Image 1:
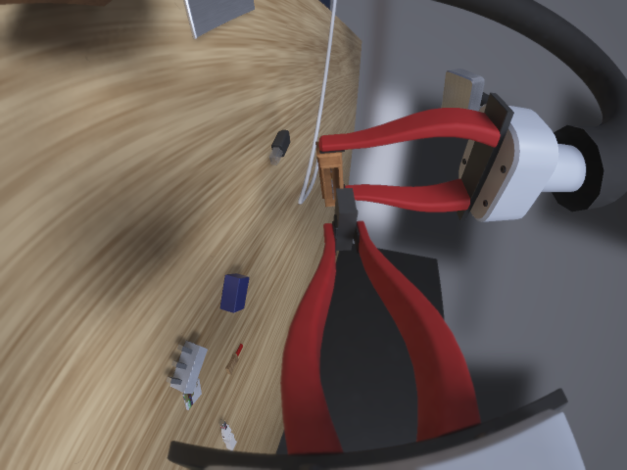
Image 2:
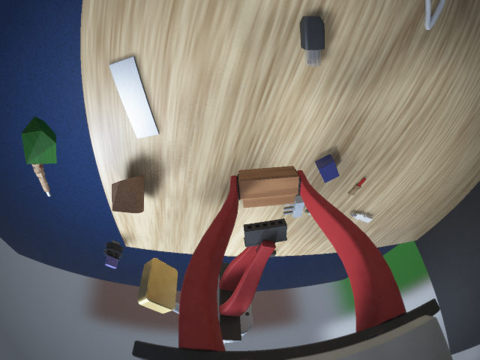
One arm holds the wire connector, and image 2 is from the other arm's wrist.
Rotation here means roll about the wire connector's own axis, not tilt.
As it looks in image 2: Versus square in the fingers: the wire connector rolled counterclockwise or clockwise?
Counterclockwise
